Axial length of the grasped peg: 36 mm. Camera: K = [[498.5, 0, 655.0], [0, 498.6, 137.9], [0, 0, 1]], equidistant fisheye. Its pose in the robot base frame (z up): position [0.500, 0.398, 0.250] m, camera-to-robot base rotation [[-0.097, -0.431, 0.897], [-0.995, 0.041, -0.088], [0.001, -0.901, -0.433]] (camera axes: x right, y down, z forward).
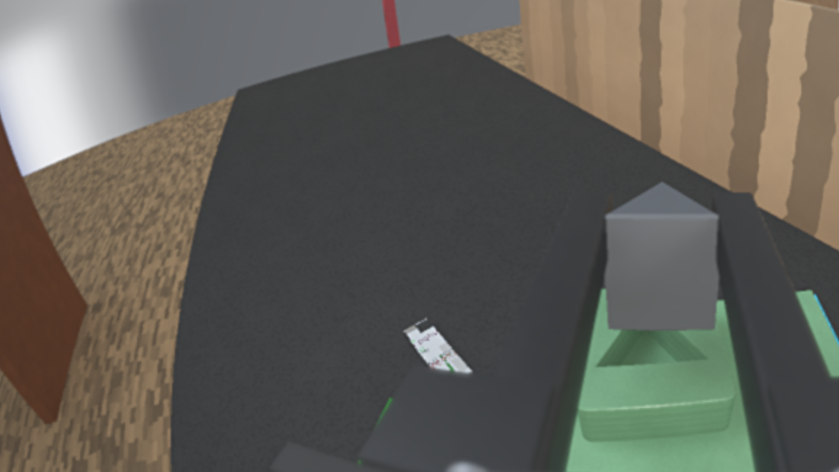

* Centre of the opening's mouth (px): (649, 340)
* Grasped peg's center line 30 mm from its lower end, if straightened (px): (662, 234)
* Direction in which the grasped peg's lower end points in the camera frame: [0.00, 0.96, 0.27]
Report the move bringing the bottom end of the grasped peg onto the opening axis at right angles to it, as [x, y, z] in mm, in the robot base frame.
[9.8, 2.9, 0.0]
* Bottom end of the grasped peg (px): (661, 314)
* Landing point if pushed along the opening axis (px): (661, 361)
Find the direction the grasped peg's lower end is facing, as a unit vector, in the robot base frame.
[-0.18, 0.01, -0.98]
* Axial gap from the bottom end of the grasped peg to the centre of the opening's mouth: 22 mm
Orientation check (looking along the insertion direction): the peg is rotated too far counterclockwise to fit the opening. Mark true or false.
False
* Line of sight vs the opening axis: 41°
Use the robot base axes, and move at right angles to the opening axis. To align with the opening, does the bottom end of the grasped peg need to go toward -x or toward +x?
+x
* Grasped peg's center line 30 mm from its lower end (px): (662, 223)
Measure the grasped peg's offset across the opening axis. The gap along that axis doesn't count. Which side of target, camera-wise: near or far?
Near.
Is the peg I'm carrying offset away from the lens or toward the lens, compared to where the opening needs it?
It's offset toward the lens.
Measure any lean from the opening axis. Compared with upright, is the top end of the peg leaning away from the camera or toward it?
away
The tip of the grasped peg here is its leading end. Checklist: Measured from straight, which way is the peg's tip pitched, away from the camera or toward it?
The tip is pitched 10° toward the camera.
